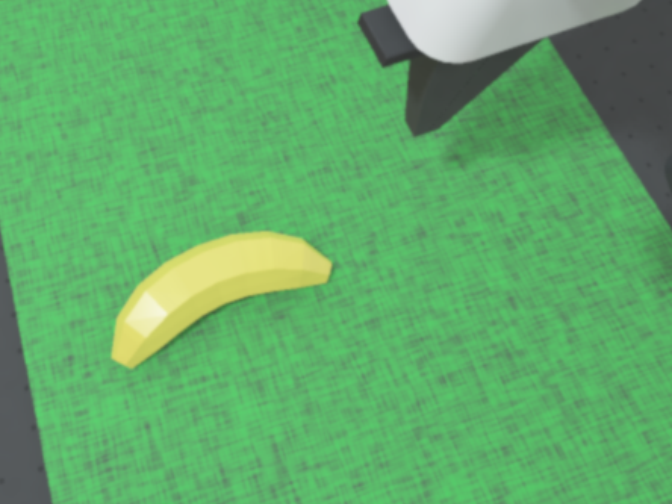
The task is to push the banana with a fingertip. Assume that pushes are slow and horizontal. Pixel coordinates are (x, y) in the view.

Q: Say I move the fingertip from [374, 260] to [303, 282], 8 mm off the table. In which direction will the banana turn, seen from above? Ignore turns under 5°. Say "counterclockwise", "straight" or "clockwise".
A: straight
